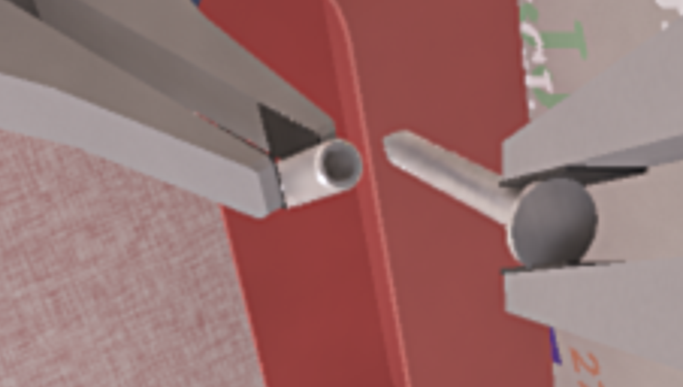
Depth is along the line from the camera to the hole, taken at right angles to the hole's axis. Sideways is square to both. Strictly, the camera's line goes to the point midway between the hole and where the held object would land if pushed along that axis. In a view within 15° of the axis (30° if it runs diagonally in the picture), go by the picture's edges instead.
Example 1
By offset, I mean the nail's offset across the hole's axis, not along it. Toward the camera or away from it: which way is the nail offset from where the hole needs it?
Away

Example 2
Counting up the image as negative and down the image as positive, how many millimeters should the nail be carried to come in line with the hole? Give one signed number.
+1.1 mm

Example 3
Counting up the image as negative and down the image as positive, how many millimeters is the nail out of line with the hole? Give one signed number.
-1.1 mm

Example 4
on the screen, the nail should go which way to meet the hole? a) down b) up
a

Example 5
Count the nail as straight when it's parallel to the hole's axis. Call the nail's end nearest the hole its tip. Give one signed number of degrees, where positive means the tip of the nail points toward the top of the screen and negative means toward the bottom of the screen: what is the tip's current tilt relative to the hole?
16.0

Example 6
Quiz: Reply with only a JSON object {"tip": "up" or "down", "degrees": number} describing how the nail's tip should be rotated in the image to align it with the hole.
{"tip": "down", "degrees": 16.0}

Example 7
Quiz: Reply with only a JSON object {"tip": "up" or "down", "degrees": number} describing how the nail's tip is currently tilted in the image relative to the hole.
{"tip": "up", "degrees": 16.0}
